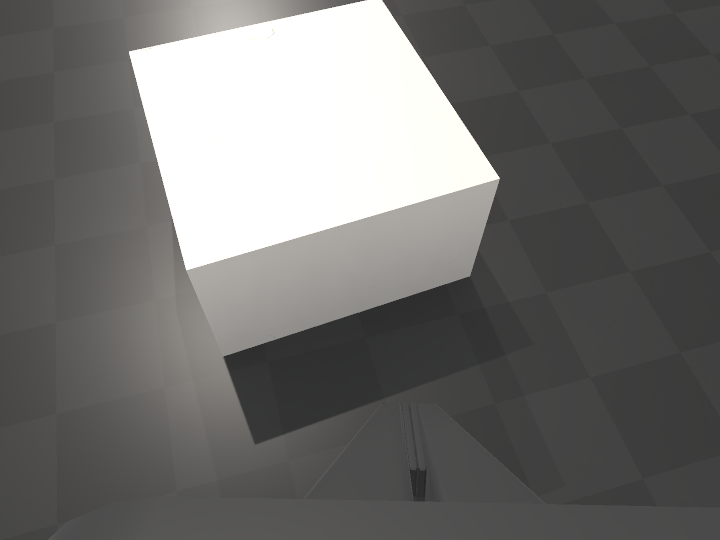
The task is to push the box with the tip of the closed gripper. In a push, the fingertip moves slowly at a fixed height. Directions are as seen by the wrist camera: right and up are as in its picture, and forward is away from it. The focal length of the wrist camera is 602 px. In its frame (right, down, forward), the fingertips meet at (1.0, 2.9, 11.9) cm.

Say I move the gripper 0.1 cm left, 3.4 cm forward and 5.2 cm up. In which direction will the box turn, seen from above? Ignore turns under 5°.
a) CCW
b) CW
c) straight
a

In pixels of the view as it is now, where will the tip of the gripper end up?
(392, 176)

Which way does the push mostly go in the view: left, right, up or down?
up

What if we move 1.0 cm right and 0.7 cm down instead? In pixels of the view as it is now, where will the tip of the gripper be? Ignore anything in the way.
(460, 447)
